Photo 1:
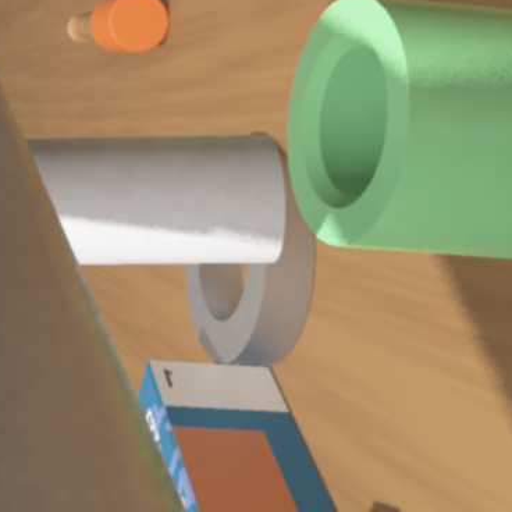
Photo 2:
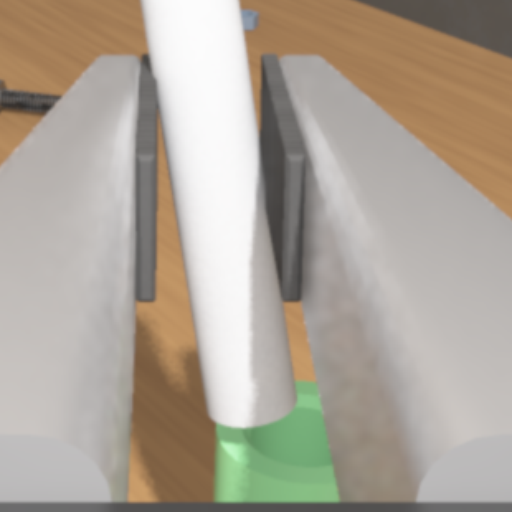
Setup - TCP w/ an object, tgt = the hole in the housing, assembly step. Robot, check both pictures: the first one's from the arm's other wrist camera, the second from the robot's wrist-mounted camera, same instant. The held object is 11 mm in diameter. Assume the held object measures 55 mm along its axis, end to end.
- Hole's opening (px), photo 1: [341, 119]
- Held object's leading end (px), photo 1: [268, 198]
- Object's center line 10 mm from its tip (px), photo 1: [152, 199]
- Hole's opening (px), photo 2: [303, 429]
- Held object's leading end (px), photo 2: [251, 403]
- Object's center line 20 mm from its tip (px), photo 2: [228, 249]
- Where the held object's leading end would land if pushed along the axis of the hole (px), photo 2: [250, 442]
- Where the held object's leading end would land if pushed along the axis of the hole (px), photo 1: [329, 202]
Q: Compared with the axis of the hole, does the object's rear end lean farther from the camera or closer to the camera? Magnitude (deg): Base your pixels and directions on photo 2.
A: 4.2° farther
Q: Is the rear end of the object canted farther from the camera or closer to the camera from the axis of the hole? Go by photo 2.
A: Farther
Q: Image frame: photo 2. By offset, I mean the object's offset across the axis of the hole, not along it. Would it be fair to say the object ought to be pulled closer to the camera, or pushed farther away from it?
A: pushed
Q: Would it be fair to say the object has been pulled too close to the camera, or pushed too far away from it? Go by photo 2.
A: pulled
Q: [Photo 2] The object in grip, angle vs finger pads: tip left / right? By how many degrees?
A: 8.9° right
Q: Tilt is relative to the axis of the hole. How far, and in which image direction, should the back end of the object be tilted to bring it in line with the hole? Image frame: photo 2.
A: 10.4° to the right
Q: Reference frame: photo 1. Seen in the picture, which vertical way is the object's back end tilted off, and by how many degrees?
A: Down, 5.5°
